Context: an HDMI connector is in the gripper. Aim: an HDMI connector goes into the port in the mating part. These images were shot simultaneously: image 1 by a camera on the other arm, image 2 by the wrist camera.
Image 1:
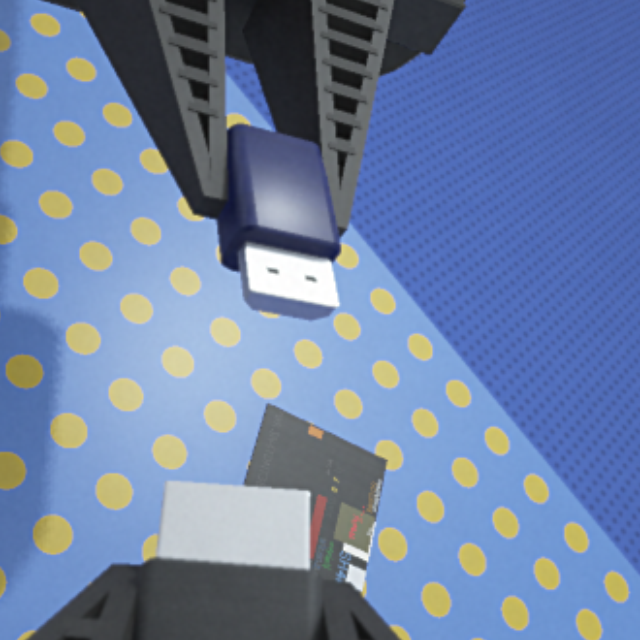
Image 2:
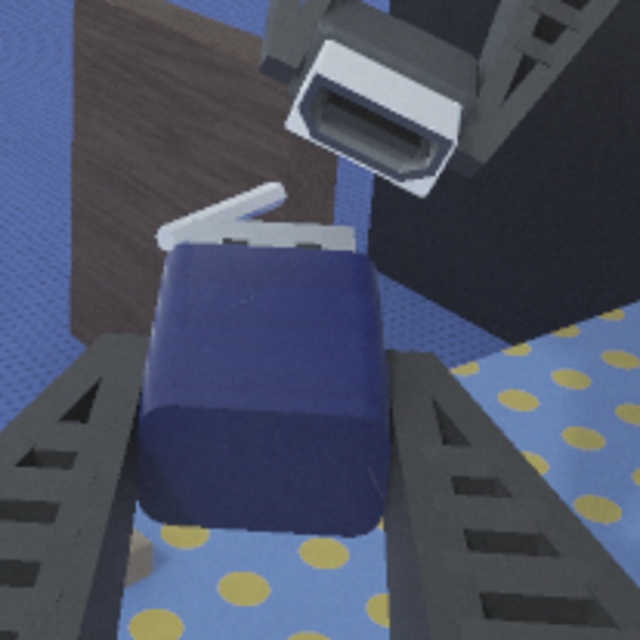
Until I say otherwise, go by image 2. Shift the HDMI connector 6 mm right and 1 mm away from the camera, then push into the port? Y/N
No. Swing the HDMI connector's back end 9 degrees left, pivoting on its leading end. Roll it 22 degrees clockwise, as seen from its back end. Then make that move, and slide it straight in.
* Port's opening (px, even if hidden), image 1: [235, 499]
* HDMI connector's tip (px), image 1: [288, 307]
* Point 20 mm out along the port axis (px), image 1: [244, 367]
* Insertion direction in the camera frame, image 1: [-0.08, 0.84, -0.53]
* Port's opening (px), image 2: [370, 133]
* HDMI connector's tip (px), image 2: [271, 243]
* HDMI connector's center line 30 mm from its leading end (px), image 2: [262, 467]
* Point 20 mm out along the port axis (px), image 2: [347, 215]
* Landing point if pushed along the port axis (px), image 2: [322, 111]
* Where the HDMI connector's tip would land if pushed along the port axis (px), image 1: [282, 503]
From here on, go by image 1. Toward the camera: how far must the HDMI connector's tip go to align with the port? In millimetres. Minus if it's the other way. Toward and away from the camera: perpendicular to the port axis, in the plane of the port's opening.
0
